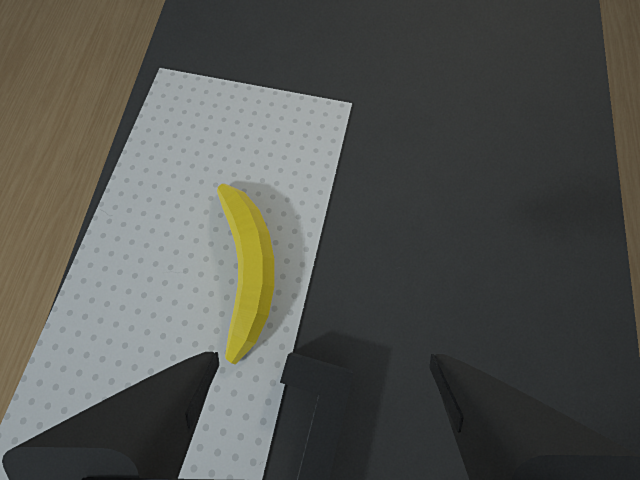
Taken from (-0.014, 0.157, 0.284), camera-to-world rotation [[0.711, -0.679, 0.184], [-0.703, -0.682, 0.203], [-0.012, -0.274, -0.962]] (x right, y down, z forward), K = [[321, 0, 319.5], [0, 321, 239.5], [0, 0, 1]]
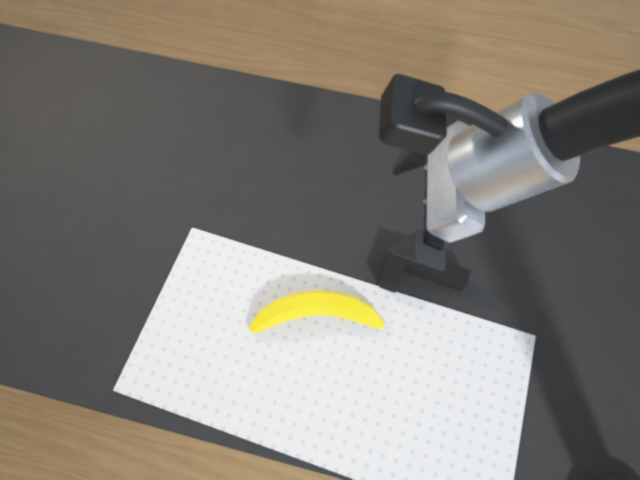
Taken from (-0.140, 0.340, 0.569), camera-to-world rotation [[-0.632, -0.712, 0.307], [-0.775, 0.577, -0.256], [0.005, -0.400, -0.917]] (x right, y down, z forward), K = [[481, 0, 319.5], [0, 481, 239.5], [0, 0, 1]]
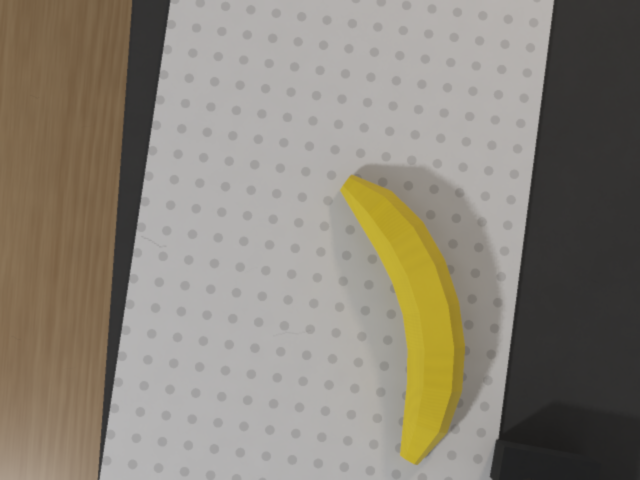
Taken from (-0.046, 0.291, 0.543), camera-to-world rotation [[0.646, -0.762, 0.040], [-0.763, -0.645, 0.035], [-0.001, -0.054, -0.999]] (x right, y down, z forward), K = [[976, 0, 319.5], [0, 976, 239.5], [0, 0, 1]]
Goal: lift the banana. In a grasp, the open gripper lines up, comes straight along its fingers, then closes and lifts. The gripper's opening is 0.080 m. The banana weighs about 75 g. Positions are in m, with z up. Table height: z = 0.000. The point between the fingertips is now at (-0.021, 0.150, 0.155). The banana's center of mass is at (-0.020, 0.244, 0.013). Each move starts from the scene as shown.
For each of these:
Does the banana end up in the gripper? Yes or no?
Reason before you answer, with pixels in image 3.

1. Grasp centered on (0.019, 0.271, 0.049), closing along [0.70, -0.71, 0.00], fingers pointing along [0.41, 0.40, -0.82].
Open fingertips: (354, 226) and (511, 213)
Their height above the table: 0.049 m
Way in: clear.
Between the pads: nothing. They close 0.032 m short of it.
Answer: No

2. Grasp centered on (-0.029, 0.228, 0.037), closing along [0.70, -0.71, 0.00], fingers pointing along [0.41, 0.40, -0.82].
Open fingertips: (358, 351) and (512, 338)
Their height above the table: 0.037 m
Way in: clear.
Between the pads: nothing. They close 0.010 m short of it.
Answer: No
